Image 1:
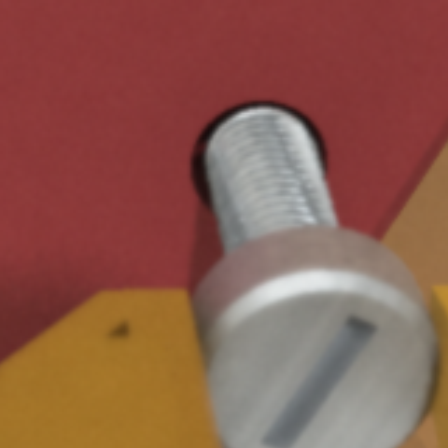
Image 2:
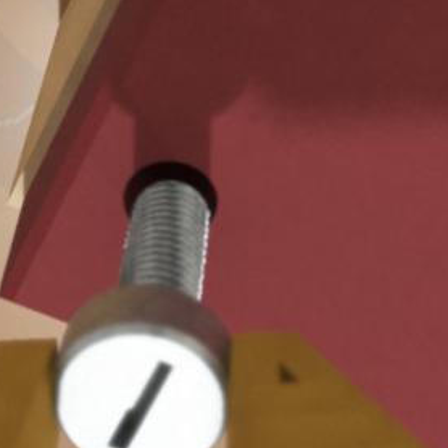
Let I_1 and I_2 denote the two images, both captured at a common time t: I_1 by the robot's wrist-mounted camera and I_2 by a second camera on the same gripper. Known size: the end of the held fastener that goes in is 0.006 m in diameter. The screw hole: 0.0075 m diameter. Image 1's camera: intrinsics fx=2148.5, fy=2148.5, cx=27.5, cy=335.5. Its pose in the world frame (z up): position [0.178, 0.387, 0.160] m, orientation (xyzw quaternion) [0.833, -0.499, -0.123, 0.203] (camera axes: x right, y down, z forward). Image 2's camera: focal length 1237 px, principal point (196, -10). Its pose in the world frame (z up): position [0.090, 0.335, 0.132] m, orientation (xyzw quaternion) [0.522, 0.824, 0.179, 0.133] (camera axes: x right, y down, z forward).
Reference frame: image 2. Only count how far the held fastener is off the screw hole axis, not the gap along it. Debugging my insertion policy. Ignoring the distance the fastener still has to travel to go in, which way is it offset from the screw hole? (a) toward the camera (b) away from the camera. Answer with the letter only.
b

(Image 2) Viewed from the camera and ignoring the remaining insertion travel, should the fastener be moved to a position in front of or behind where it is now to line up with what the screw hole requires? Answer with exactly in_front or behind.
in_front

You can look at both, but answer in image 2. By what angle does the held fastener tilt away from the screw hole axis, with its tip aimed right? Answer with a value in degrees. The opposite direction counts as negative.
+2

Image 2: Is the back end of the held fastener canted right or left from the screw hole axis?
left

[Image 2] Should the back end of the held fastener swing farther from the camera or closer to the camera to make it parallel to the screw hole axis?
farther

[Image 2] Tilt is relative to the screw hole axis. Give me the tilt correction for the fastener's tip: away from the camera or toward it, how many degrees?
Toward the camera, 4°
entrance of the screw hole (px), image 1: (258, 165)
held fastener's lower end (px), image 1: (259, 154)
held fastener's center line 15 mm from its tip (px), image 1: (295, 297)
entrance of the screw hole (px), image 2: (170, 201)
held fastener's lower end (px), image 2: (171, 212)
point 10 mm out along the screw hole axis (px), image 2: (163, 283)
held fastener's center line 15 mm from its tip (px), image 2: (152, 329)
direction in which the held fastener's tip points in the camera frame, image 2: [0.06, -0.36, 0.93]
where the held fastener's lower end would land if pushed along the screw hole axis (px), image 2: (171, 209)
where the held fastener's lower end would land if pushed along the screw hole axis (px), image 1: (259, 151)

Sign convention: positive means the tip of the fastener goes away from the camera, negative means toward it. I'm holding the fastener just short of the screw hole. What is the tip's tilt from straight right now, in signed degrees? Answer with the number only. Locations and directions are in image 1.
-5
